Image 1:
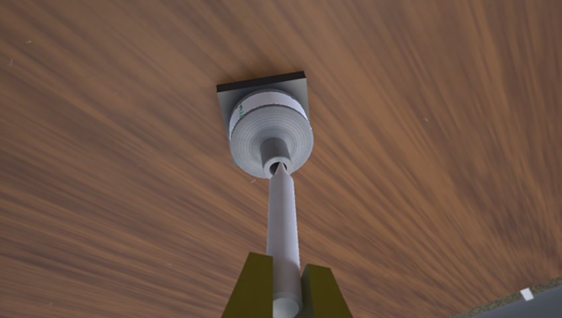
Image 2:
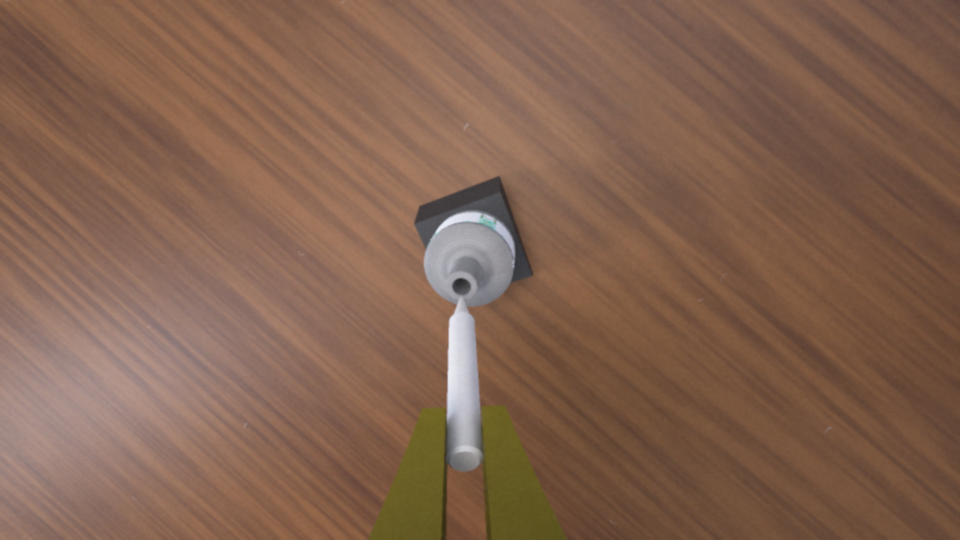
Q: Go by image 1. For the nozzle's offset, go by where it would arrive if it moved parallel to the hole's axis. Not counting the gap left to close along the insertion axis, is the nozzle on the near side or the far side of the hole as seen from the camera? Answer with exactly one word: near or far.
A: near

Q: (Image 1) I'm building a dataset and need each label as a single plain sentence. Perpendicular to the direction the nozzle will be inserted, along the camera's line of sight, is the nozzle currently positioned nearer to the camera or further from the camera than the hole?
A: It is positioned nearer to the camera.

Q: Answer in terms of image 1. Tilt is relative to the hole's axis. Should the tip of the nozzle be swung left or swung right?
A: It should be swung left.

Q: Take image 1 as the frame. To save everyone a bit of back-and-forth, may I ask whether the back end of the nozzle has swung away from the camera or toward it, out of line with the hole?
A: Toward

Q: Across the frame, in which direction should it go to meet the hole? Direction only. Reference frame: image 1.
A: left

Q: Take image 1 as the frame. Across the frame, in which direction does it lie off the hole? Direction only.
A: right
